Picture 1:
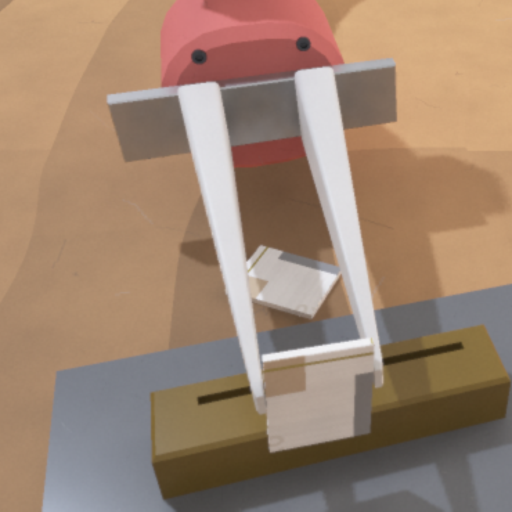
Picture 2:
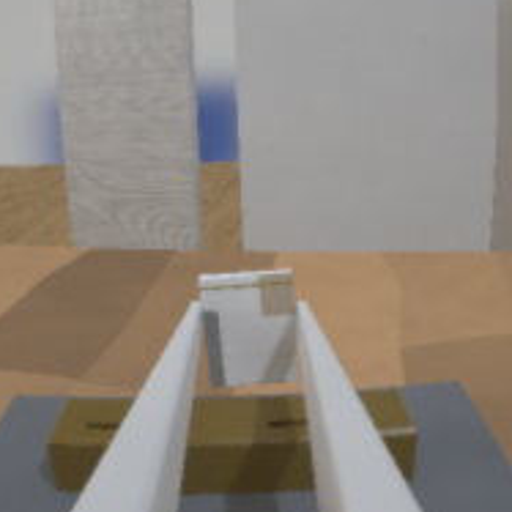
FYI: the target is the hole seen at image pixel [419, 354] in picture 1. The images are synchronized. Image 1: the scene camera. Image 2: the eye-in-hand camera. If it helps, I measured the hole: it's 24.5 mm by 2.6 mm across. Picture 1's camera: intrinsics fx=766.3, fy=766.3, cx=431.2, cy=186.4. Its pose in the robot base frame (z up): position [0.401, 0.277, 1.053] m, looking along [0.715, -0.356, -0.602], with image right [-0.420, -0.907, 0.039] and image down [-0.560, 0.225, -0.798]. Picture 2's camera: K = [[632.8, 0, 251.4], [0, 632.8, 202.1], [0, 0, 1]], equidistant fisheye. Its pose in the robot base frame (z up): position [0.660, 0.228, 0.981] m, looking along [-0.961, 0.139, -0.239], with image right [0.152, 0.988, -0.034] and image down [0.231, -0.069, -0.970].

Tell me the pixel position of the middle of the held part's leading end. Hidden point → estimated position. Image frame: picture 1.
(320, 439)
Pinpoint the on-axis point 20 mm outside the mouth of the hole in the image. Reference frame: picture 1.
(422, 301)
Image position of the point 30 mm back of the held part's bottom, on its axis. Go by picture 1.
(319, 355)
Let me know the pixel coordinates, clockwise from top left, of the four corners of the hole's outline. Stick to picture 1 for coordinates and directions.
(374, 359), (461, 341), (464, 348), (376, 367)
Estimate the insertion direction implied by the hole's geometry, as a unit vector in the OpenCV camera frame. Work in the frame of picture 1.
[-0.04, 0.80, 0.60]
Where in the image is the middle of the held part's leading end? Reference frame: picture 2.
(255, 383)
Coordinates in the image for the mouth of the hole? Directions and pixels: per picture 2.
(132, 426)
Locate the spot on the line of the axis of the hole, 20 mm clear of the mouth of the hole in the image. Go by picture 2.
(123, 356)
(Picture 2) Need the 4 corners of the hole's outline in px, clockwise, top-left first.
(86, 423), (182, 423), (181, 429), (83, 428)
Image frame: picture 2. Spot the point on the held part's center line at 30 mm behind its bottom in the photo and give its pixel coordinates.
(246, 281)
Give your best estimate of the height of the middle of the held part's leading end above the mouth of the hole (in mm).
0.7 mm
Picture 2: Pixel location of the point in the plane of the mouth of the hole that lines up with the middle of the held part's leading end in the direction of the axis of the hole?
(255, 385)
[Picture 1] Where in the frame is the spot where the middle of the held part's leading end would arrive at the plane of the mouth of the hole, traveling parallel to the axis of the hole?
(320, 441)
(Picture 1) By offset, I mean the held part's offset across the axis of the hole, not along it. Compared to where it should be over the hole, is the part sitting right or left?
left
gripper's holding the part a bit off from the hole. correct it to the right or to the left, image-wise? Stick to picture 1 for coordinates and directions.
to the right
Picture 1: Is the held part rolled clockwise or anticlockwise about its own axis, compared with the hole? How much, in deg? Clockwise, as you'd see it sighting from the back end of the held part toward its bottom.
clockwise, 1 degree
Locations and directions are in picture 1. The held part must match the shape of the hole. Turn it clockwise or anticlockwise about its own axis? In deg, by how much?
anticlockwise, 1 degree
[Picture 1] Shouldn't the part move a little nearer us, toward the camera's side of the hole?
No
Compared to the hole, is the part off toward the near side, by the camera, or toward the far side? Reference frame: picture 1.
Toward the near side, 26.0 mm.
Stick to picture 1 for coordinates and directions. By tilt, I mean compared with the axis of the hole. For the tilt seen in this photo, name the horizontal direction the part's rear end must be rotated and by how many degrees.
Left, 2°
